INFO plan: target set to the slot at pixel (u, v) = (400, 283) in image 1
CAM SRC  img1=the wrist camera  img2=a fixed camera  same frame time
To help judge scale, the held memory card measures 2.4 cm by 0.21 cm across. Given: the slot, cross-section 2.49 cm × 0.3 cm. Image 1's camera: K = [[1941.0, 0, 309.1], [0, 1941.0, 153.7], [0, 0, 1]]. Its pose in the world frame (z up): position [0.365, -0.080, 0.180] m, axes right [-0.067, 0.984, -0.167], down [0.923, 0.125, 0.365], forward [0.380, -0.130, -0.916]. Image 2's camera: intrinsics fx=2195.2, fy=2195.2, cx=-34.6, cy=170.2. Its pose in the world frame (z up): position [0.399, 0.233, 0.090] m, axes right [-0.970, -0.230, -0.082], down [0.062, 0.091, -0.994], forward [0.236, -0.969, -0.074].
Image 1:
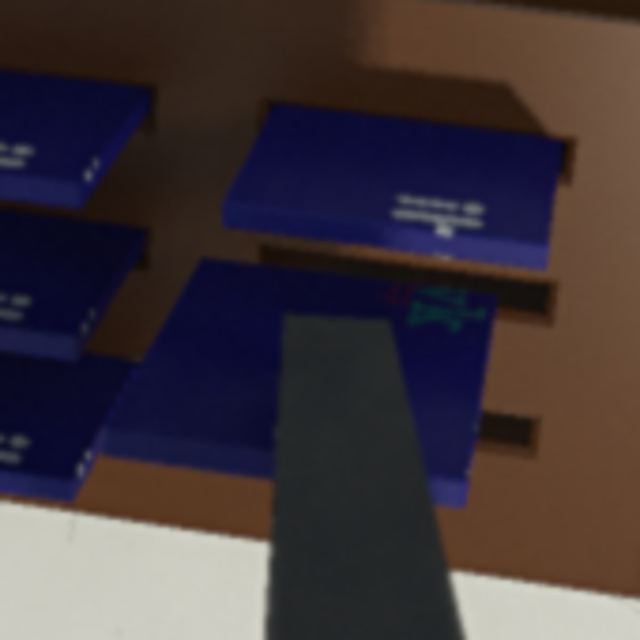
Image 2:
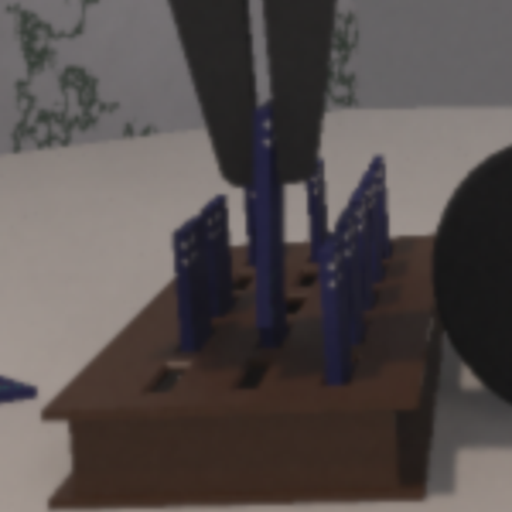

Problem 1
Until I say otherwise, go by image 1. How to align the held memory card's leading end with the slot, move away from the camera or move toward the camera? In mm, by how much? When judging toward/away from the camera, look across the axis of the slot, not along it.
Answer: away, 2.2 mm
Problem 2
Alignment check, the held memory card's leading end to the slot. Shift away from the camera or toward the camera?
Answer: away
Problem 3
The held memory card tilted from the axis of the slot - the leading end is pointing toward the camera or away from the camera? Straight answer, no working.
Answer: away
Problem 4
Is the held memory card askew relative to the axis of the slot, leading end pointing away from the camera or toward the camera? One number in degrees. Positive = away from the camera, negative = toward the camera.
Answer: 4
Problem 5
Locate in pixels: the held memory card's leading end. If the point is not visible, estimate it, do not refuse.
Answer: (347, 286)
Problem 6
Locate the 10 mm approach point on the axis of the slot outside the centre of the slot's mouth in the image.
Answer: (384, 336)
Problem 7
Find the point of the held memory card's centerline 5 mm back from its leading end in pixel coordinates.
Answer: (339, 310)
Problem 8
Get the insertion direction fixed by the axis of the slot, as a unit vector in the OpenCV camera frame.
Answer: [0.17, -0.37, 0.92]
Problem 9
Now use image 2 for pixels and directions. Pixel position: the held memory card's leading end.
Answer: (271, 315)
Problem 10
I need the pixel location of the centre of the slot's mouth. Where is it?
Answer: (252, 373)
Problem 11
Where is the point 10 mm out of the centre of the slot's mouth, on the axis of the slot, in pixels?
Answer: (248, 306)
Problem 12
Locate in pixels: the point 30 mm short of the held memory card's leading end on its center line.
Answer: (269, 116)
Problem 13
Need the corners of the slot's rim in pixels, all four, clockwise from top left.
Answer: (251, 359), (271, 358), (254, 388), (233, 389)
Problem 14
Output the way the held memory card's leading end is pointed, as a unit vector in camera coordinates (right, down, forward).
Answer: [0.02, 0.99, 0.10]
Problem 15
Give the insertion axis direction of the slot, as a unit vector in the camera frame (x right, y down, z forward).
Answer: [0.08, 0.99, 0.07]
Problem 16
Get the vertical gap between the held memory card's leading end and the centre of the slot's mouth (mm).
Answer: 8.0 mm
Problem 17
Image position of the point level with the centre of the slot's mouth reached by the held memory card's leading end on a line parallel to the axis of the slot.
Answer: (275, 368)
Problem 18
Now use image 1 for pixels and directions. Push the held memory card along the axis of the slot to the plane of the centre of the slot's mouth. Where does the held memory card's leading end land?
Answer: (362, 245)
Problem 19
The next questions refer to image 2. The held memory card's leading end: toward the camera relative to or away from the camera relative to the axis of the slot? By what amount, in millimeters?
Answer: away, 3.2 mm
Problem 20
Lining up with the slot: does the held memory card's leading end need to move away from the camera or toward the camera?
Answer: toward
